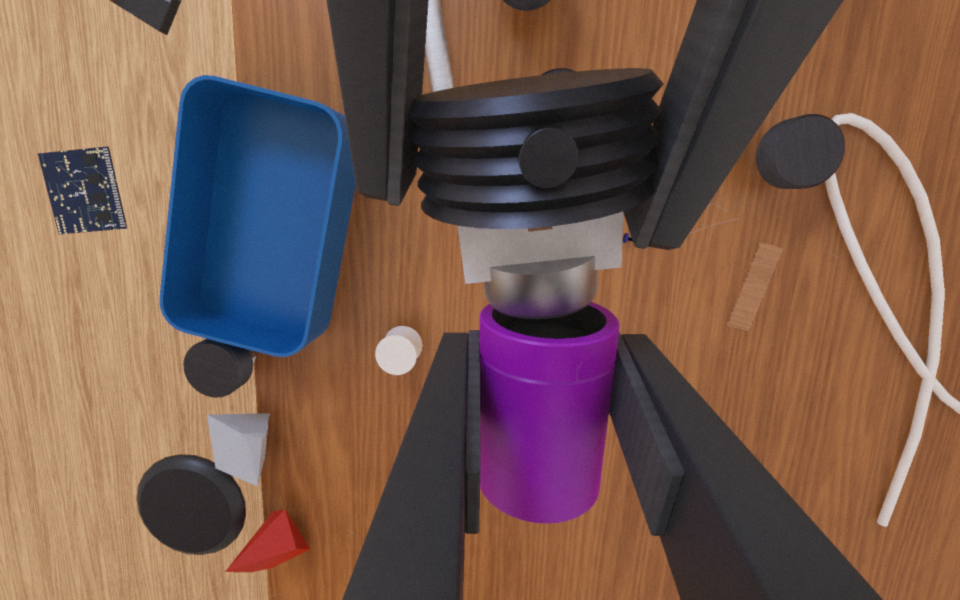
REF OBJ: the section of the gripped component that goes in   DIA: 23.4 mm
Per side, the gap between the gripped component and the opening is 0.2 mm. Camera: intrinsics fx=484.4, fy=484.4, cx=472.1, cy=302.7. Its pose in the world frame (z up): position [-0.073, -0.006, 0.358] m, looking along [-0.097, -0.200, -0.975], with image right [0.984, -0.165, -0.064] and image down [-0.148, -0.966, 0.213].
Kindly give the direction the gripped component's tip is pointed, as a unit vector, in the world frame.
[-0.06, -0.96, -0.27]
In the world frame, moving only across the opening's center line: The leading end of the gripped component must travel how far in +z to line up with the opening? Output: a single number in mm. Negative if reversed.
2.2
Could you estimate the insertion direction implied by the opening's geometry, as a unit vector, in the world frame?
[-0.18, -0.97, -0.14]
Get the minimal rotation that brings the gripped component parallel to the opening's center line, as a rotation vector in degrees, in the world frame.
[-7, 2, -7]
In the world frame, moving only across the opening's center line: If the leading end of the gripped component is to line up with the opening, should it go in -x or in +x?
+x
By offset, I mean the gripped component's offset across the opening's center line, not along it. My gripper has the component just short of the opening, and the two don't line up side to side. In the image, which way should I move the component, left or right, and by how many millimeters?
Right, 1.9 mm
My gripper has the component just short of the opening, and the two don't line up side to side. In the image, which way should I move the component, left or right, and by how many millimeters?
Right, 1.9 mm
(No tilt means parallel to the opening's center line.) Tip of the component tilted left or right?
Right
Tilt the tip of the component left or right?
Left
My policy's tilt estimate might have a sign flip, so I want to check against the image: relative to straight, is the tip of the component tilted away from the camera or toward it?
The tip is tilted away from the camera.
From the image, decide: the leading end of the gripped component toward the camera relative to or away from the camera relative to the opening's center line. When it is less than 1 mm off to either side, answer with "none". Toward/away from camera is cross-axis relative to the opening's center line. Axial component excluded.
away
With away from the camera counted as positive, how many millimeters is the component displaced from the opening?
2.0 mm
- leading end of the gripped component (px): (540, 292)
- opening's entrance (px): (548, 315)
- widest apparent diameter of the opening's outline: 115 px
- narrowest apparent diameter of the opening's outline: 41 px
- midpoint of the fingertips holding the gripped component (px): (517, 209)
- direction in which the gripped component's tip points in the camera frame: [0.12, 0.88, 0.46]
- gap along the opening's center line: 4.2 mm
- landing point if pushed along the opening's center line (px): (539, 311)
